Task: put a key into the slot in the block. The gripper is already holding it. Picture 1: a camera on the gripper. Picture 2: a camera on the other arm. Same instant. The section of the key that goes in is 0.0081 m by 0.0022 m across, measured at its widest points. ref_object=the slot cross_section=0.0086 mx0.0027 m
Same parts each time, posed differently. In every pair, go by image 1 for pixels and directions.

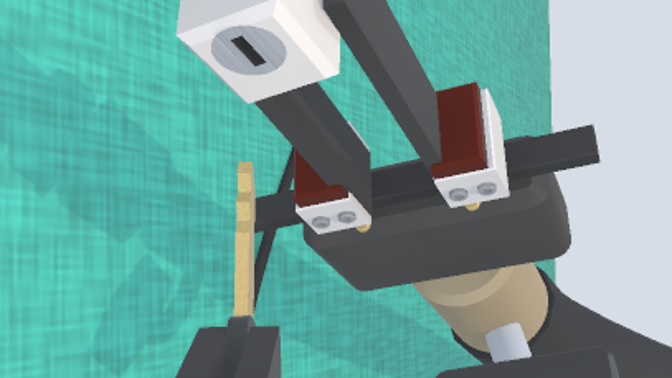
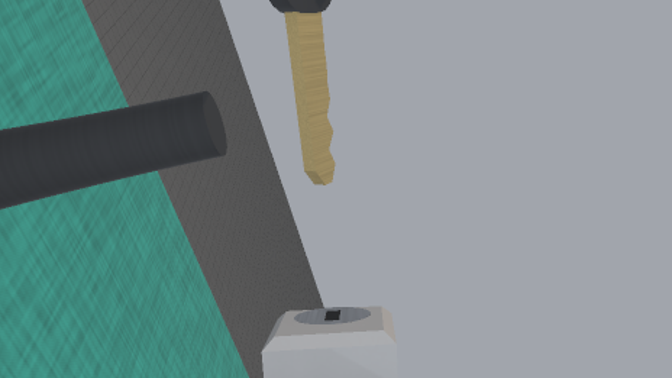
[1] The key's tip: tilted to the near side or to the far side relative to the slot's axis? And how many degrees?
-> 8.5° to the near side

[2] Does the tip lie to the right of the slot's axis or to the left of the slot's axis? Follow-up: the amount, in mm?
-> 1.0 mm right

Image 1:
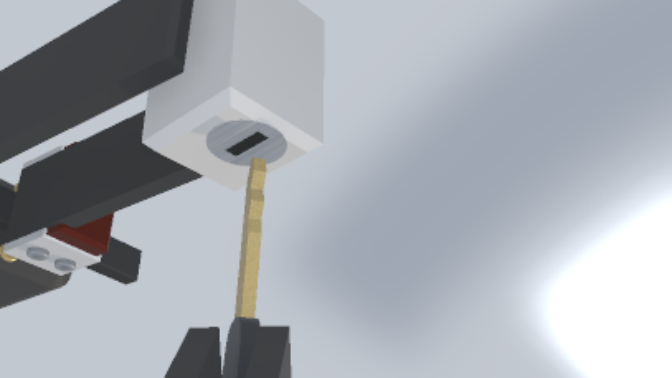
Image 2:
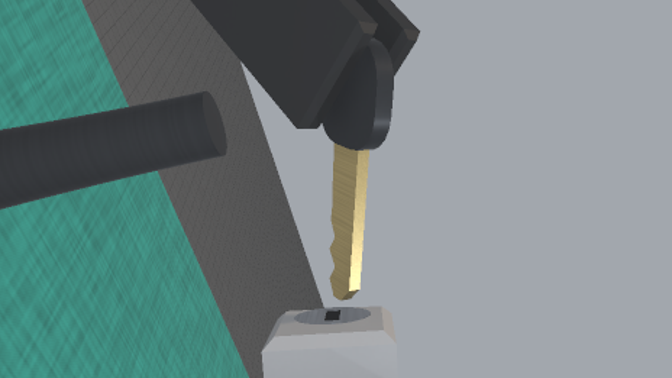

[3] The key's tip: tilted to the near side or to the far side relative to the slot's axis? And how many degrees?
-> 12.7° to the near side

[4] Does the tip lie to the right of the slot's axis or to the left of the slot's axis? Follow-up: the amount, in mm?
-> 2.1 mm right

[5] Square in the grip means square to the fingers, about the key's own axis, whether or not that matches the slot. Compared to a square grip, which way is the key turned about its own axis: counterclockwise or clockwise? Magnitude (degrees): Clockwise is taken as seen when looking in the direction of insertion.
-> 16.4° clockwise
